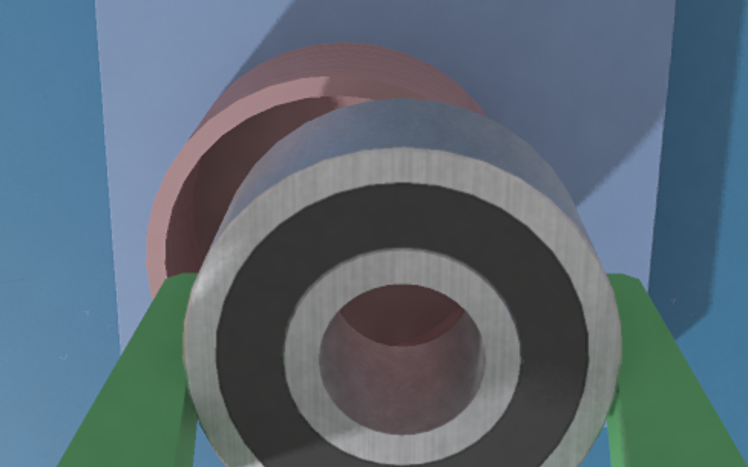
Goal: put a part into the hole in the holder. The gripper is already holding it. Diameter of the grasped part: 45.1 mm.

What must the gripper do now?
Shift the part 8.1 mm to the left and 3.1 mm further from the camera. Then push it straight in.

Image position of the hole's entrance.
(338, 266)

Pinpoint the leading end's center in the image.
(402, 282)

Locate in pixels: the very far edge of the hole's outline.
(328, 420)

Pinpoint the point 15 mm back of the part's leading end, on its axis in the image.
(402, 332)

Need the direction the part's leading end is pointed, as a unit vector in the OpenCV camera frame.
[0.00, -0.34, 0.94]

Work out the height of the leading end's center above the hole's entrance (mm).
11.9 mm

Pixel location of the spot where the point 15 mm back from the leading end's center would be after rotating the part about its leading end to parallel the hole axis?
(402, 332)

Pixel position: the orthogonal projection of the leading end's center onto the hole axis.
(333, 301)

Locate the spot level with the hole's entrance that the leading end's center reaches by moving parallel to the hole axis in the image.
(402, 248)
